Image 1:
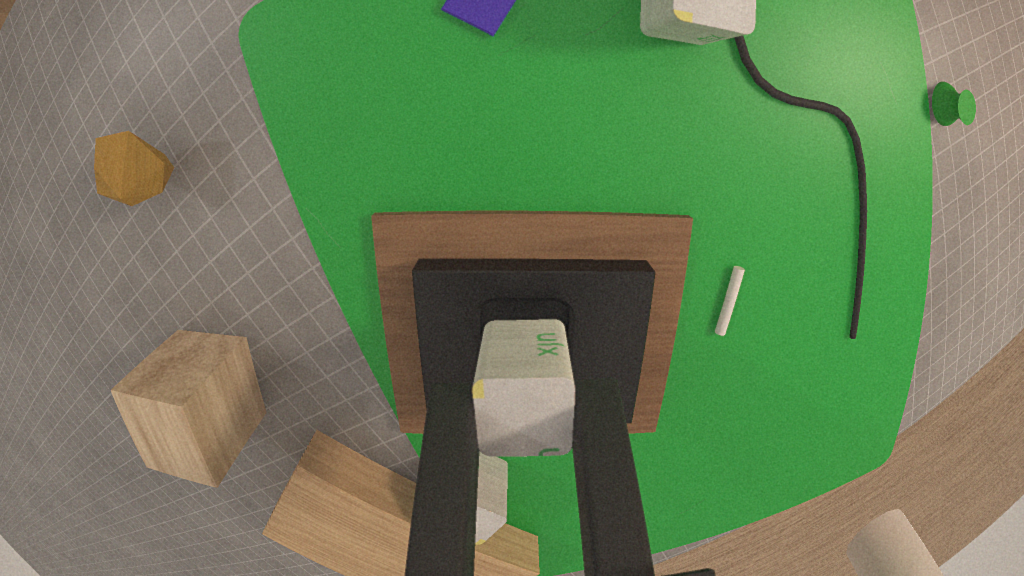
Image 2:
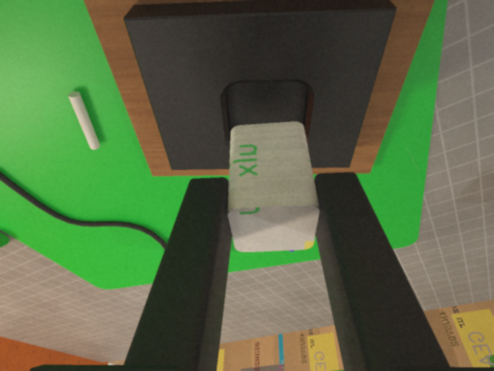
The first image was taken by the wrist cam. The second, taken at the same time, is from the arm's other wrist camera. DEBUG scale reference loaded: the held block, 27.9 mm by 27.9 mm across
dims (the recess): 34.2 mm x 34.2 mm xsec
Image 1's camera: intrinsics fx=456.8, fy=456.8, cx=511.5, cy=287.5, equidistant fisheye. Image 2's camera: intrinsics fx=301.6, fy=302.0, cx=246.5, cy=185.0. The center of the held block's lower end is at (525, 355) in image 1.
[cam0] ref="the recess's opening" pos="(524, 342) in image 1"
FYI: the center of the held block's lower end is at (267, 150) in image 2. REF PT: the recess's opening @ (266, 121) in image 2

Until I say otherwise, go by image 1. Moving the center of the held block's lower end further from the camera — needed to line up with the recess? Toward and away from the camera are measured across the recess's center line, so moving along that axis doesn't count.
yes
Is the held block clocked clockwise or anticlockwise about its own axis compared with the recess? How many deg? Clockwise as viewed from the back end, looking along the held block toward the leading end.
2° anticlockwise
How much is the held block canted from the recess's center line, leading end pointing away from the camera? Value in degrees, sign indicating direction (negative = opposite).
3
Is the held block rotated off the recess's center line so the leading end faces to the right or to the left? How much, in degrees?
1° right
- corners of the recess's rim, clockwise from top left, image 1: (479, 302), (571, 303), (565, 379), (481, 378)
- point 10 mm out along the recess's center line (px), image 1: (525, 356)
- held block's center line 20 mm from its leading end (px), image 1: (524, 386)
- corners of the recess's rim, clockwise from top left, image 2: (223, 85), (311, 83), (302, 150), (230, 151)
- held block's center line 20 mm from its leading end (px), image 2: (270, 188)
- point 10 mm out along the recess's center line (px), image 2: (267, 135)
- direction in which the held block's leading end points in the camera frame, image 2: [-0.01, -0.77, 0.63]
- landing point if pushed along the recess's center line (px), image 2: (266, 127)
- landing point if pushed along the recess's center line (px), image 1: (524, 334)
